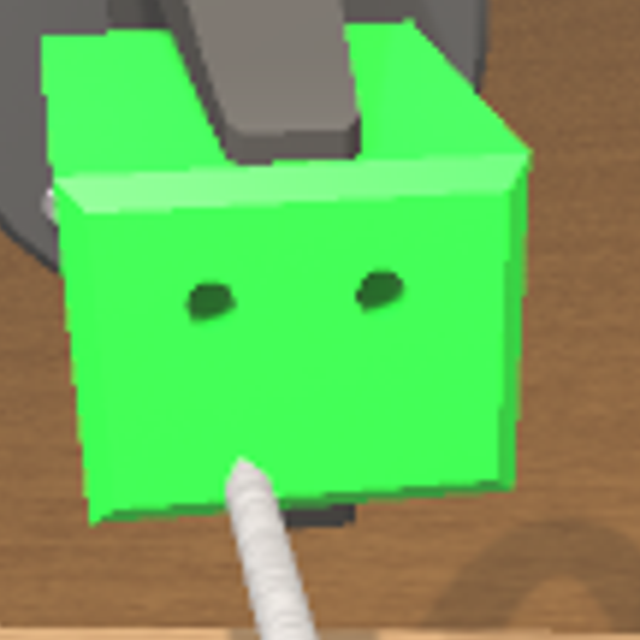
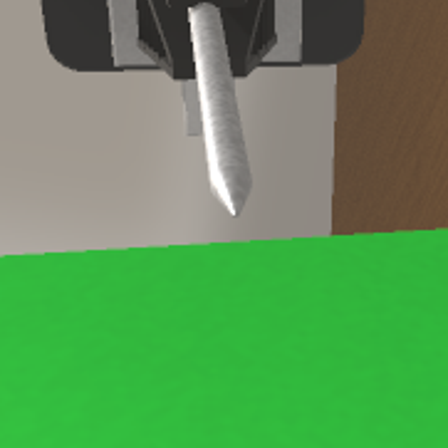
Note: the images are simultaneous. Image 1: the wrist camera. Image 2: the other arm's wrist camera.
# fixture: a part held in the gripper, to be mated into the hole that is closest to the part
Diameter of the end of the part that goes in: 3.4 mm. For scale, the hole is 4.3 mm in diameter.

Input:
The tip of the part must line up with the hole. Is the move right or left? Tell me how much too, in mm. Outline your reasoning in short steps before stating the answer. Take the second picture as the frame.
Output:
Tip at [236, 215], hole at [191, 389]
Gap along the axis ≈ 21.5 mm
Pushed straight in, it lands at [262, 383]
Its miss has a component of 71.7 px right
Scale that way ≈ 16.17 px/mm
Offset = 71.7 / 16.17 = 4.4 mm
=> 4.4 mm left
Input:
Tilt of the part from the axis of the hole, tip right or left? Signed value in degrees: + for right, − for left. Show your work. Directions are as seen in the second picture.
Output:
Tip at [236, 215]
30 mm back along its center line: [213, 69]
If it were straight, that would be at [213, 69]
The difference has a component of 0.0 px right
At about 10.0 px/mm, that's 0.0 / 10.0 = 0.0 mm
Its back end leans asin(0.0 / 30) = 0° that way
=> 0
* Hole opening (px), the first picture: [210, 305]
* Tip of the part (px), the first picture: [240, 460]
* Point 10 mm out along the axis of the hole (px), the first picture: [223, 348]
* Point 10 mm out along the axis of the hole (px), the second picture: [184, 301]
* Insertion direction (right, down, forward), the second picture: [0.12, 0.52, -0.85]
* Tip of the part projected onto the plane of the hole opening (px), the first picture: [212, 357]
